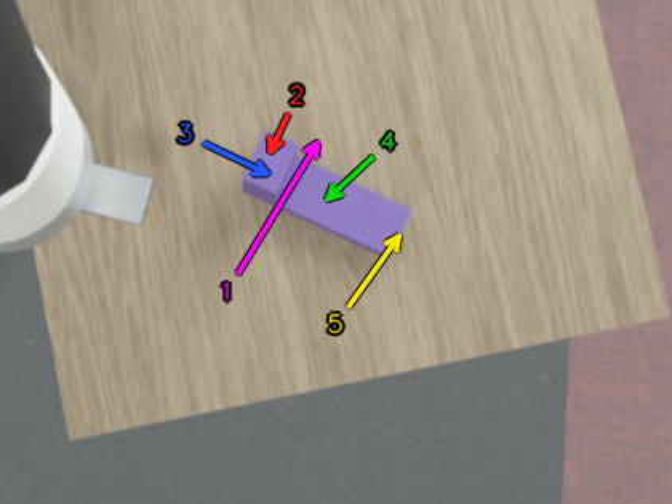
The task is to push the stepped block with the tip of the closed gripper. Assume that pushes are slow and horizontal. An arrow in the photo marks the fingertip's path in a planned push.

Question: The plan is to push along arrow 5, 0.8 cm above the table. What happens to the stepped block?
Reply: It slides, and turns counterclockwise by about 20° (seen from above).
